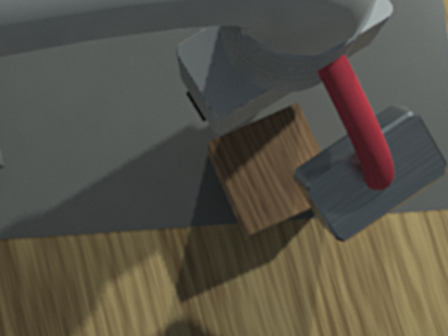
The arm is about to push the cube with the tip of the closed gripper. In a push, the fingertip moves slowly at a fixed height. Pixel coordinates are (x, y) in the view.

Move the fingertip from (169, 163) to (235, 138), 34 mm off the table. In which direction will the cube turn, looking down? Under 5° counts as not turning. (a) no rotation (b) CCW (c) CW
c
